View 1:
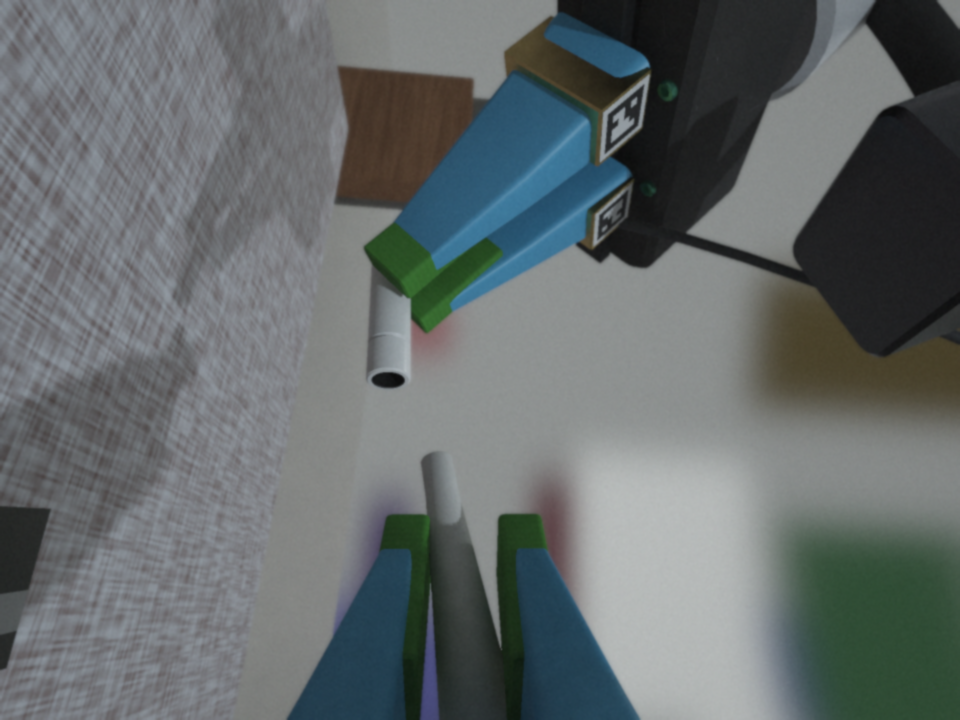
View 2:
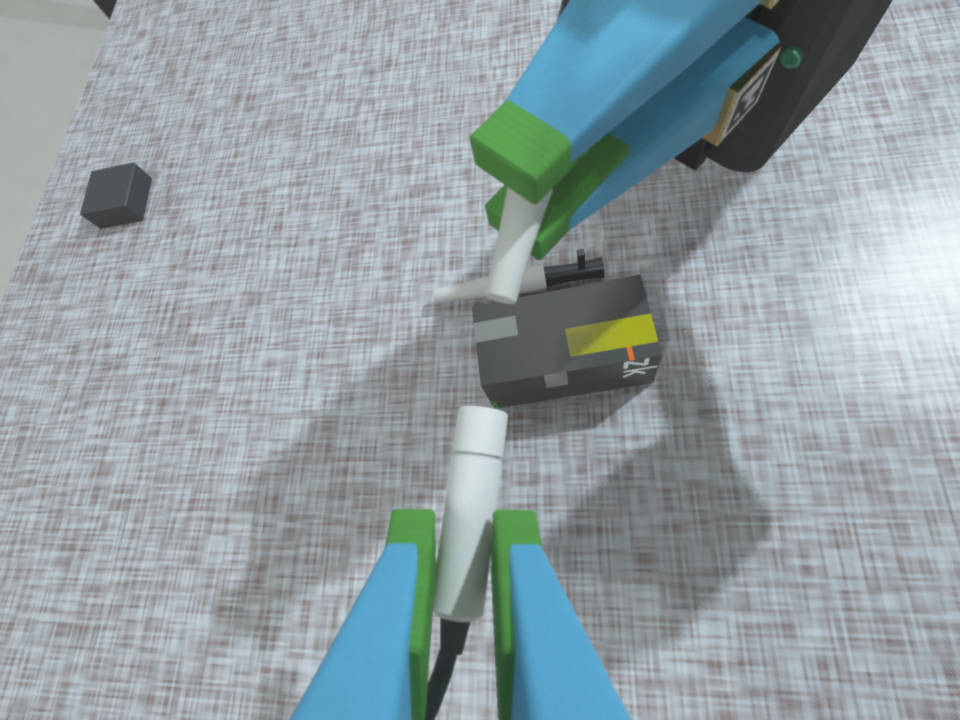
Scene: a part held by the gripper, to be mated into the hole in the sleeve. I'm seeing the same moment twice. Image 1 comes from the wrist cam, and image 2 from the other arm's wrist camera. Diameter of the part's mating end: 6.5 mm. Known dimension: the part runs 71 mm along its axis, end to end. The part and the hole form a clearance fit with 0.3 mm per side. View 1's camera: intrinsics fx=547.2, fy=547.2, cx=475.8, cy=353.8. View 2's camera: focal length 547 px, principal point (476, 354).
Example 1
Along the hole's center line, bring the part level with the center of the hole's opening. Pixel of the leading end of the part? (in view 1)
(433, 373)
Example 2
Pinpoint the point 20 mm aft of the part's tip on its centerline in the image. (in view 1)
(451, 554)
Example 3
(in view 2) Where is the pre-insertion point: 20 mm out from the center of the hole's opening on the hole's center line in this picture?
(495, 317)
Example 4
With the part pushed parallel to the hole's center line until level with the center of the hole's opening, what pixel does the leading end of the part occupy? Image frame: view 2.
(486, 402)
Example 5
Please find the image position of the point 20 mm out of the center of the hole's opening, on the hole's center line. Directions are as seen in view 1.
(386, 464)
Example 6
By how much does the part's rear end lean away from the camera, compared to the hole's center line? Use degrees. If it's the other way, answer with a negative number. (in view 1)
-9
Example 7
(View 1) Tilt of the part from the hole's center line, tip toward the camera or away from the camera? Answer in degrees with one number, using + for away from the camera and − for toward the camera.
9
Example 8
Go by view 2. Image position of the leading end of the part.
(499, 298)
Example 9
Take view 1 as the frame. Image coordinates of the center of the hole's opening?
(388, 380)
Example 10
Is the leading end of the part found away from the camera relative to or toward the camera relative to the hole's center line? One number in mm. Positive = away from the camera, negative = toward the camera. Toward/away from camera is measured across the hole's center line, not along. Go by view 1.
-2.8
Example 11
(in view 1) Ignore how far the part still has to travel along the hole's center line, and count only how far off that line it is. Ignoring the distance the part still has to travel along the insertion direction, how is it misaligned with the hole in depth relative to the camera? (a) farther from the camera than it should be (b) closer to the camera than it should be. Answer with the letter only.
b
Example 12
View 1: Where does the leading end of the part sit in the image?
(436, 459)
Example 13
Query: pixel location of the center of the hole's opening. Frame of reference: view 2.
(483, 410)
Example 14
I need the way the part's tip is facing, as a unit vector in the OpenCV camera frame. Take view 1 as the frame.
[-0.19, -0.74, 0.65]
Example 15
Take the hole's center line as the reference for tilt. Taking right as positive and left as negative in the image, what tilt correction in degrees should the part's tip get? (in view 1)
6°
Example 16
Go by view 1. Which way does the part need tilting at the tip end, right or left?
Right
